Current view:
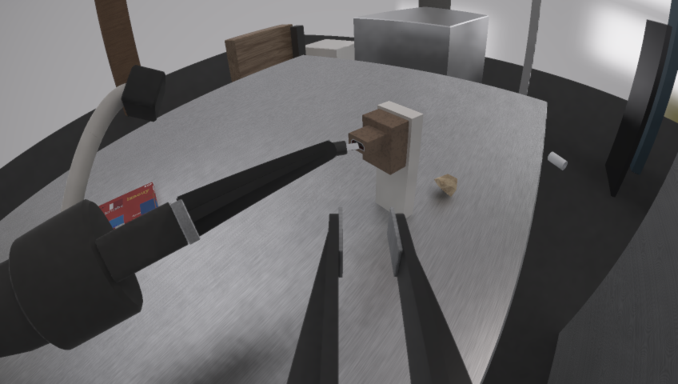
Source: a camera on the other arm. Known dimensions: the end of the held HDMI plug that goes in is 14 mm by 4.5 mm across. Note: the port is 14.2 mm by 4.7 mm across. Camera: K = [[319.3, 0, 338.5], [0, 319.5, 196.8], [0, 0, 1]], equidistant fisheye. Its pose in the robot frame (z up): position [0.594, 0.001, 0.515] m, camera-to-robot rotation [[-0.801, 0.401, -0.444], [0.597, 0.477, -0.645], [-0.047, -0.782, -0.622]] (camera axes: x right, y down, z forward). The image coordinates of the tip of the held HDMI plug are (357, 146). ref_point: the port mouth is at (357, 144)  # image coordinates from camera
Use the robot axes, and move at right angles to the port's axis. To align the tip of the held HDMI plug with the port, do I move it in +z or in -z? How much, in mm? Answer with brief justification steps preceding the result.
Move down in the image ≈ -1.0 mm, along [-0.03, 0.60, -0.80]
Move away from the camera ≈ 10.6 mm, along [0.04, -0.80, -0.60]
z: -1.0 × -0.8 + 10.6 × -0.6 = -5.6 mm
Answer: -z, 5.6 mm

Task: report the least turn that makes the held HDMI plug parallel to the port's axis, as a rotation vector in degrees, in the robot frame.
[0, -1, 30]

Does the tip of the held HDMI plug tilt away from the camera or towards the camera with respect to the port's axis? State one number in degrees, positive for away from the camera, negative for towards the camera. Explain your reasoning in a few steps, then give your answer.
If it were straight, the held HDMI plug would be seen about 55° from end-on
It's seen about 80° from end-on
Its back end leans 80 - 55 = 25° away from the camera, so its tip points towards the camera
Answer: -25

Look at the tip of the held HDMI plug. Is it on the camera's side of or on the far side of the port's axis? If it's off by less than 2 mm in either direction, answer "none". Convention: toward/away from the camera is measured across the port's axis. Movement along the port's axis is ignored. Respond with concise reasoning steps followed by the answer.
Tip at (357, 146), port at (357, 144)
Gap along the axis ≈ 8.8 mm
Pushed straight in, it lands at (365, 142)
Its miss has a component of 8.2 px towards the camera
Scale that way ≈ 0.77 px/mm
Offset = 8.2 / 0.77 = 10.6 mm
Answer: camera's side

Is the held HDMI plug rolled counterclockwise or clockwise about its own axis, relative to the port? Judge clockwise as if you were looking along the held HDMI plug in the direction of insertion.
counterclockwise

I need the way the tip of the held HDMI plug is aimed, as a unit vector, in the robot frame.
[-0.89, 0.45, 0.02]

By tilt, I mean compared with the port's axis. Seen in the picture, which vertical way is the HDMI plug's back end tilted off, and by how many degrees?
Up, 16°

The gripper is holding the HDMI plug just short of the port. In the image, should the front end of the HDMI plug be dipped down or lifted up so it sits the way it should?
up
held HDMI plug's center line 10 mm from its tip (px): (343, 148)
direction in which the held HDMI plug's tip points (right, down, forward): [0.98, -0.16, 0.09]
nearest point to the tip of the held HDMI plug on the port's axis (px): (349, 148)
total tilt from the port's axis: 30°
